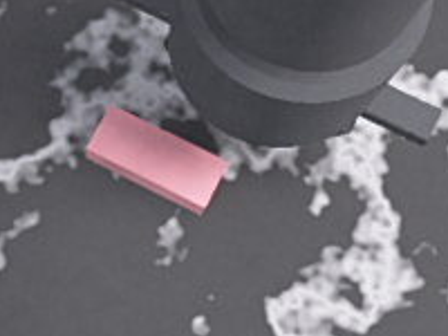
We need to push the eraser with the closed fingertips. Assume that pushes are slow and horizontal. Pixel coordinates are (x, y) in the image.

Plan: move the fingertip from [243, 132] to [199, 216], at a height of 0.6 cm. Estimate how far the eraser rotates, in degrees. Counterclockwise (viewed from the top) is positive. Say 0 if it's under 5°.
-48
